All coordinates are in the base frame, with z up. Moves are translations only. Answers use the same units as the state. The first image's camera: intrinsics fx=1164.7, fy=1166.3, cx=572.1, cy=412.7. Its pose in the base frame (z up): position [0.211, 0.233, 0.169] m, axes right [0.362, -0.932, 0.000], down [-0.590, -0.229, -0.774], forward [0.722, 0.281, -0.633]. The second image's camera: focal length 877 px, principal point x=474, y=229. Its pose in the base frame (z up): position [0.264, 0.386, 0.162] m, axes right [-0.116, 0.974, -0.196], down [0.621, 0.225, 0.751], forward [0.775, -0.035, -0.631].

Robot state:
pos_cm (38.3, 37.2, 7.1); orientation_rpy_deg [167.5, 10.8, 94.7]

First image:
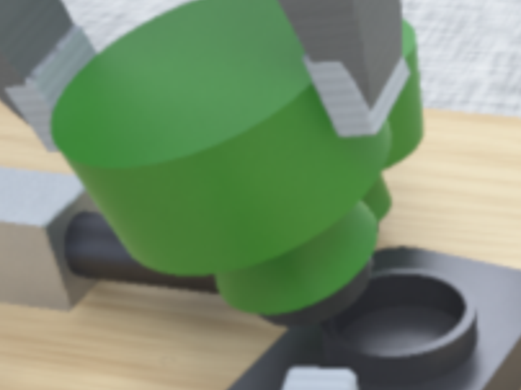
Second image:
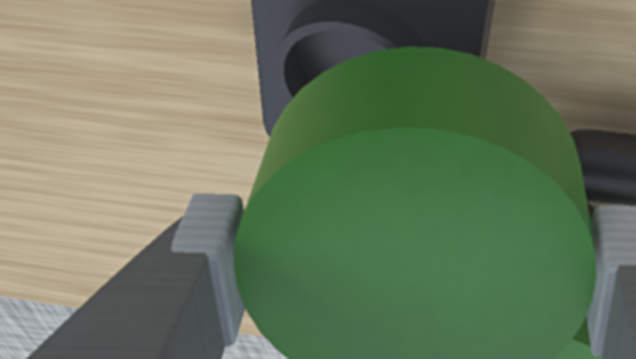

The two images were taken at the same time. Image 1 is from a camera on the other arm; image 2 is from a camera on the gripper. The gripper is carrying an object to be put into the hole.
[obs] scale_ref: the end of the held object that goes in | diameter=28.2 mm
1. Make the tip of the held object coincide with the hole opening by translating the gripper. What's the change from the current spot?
(0.3, -1.9, -0.4)
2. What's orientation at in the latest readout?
[167.5, 10.8, 94.7]
